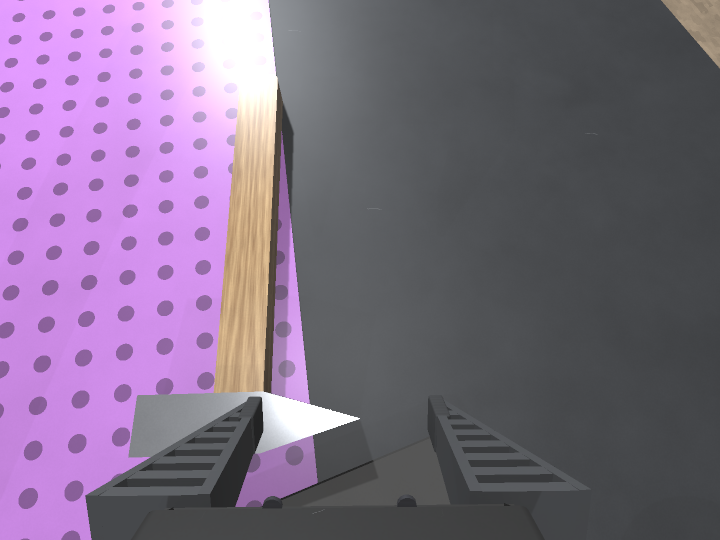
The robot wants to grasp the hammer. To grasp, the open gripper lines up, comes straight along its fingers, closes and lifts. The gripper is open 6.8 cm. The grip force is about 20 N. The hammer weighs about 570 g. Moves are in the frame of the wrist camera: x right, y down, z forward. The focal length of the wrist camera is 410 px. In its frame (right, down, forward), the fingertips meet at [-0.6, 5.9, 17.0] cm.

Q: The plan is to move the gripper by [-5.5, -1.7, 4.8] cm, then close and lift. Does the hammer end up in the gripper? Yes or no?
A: Yes

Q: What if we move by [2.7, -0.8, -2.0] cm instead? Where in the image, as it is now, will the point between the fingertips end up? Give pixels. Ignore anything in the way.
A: [416, 409]

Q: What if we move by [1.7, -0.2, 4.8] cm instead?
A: [379, 377]

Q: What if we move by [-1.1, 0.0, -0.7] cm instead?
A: [316, 419]

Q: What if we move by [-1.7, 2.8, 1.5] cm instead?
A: [309, 464]

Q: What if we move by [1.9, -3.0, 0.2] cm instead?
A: [390, 338]

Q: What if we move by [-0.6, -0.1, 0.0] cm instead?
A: [330, 409]

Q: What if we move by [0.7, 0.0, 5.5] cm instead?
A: [361, 378]
